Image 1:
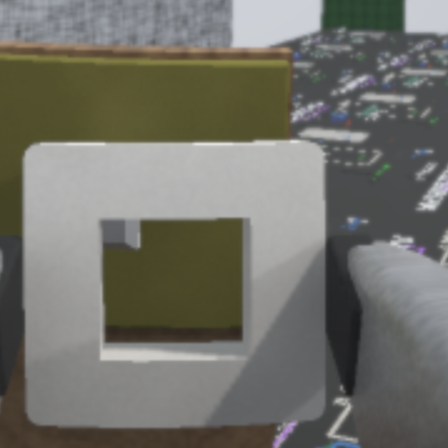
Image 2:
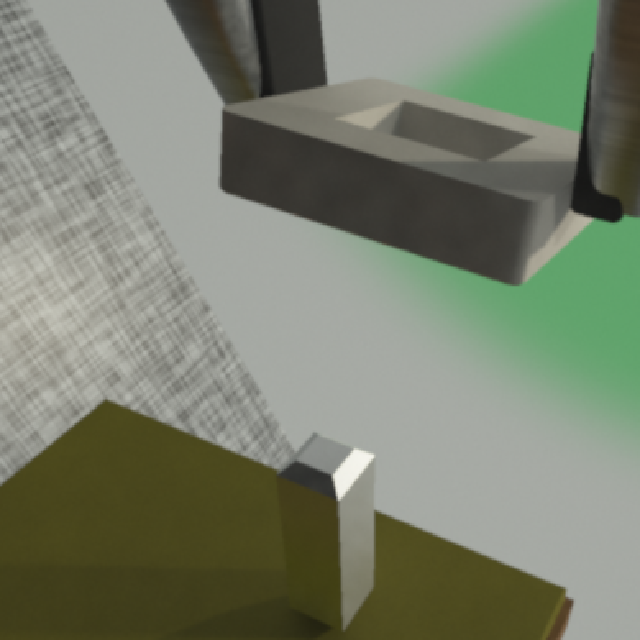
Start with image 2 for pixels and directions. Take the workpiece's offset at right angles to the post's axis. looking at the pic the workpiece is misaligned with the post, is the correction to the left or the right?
to the left
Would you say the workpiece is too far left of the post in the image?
No
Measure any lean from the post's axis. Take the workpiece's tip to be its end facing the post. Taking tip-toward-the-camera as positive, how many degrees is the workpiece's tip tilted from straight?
11 degrees
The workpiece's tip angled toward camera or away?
toward
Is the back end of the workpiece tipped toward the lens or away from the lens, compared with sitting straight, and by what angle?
Away from the lens, 11°
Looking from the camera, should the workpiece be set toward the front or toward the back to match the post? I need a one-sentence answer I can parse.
It should be set toward the front.
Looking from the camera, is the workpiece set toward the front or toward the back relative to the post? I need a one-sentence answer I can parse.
It is set toward the back.
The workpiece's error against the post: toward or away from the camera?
Away
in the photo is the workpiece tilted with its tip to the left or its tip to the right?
left
